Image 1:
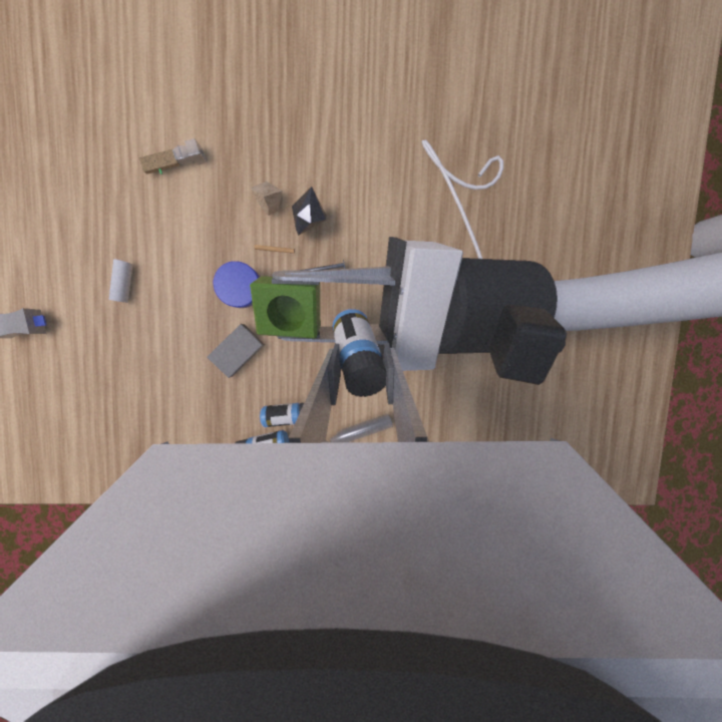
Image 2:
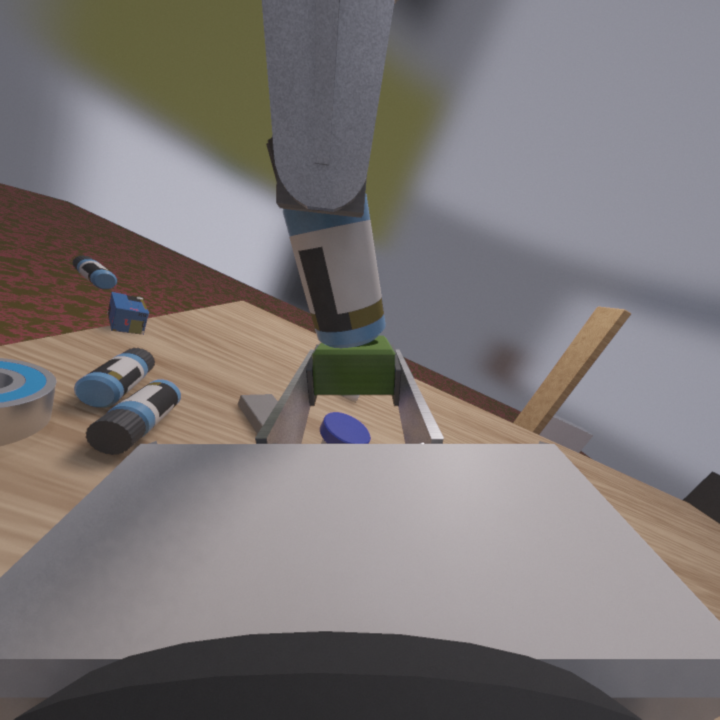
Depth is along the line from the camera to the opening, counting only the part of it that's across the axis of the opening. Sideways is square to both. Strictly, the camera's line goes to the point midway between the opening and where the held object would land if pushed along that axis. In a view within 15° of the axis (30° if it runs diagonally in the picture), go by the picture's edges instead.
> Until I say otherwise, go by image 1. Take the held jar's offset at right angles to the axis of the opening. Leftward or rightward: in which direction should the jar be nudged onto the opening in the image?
Leftward

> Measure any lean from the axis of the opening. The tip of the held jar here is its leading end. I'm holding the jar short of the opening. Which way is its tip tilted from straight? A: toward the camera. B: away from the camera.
A

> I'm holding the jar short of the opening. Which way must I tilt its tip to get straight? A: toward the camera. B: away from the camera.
B

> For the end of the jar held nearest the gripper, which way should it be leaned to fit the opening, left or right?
left
